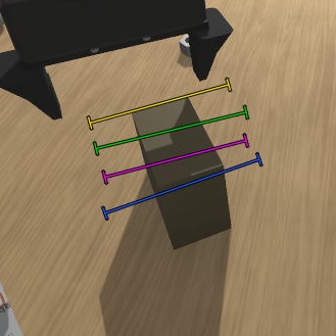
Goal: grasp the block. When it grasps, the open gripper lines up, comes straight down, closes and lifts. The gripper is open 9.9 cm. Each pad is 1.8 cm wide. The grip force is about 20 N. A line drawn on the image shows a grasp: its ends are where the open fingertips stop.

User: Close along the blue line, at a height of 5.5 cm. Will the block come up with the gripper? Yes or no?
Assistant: Yes
